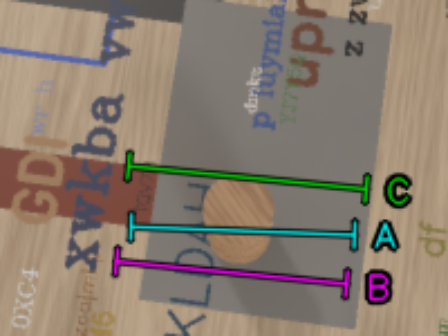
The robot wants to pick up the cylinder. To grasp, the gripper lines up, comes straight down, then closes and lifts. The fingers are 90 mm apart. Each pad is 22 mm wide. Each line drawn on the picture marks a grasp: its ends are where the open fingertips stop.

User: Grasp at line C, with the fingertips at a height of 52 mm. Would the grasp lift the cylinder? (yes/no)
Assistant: yes
